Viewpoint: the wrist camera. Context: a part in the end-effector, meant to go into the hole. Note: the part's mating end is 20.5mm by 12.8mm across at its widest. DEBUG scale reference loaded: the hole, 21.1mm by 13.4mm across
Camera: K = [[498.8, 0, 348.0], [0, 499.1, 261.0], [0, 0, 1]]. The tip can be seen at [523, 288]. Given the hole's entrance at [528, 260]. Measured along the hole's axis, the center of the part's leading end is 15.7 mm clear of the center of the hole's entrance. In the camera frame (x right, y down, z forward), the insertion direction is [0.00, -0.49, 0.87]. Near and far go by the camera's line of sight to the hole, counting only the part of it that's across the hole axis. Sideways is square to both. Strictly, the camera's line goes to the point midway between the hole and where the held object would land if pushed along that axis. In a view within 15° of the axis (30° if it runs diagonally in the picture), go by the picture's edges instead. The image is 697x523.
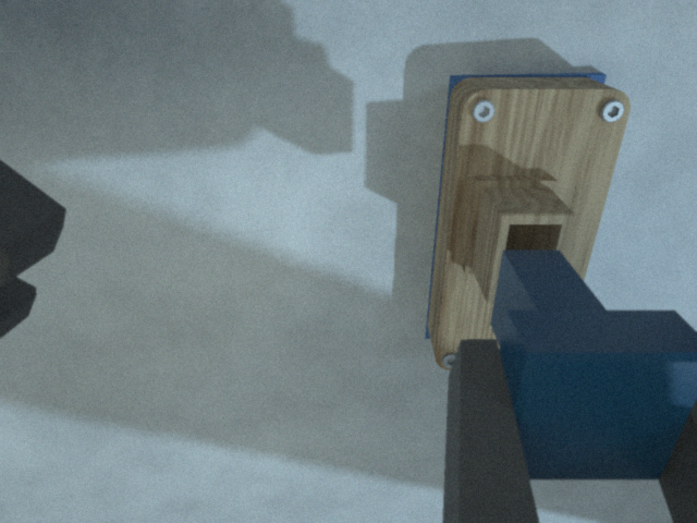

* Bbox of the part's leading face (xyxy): [490, 250, 559, 324]
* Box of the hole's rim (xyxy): [497, 224, 562, 293]
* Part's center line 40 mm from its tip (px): [597, 417]
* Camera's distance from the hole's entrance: 14.0 cm
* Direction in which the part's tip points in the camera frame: [0.00, -0.49, 0.87]
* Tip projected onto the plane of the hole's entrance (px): [505, 256]
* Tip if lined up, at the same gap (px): [549, 292]

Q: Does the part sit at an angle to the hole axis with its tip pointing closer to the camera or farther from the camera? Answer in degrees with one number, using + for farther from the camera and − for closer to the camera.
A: 0

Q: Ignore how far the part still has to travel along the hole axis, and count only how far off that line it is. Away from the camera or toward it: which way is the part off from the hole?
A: toward

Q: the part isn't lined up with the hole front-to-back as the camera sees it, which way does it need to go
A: back, away from the camera

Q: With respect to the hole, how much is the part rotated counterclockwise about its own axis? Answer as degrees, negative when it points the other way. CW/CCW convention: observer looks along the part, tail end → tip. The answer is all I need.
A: 0

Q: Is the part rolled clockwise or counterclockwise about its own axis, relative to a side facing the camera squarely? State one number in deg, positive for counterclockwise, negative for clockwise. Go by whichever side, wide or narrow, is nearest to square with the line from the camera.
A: -33
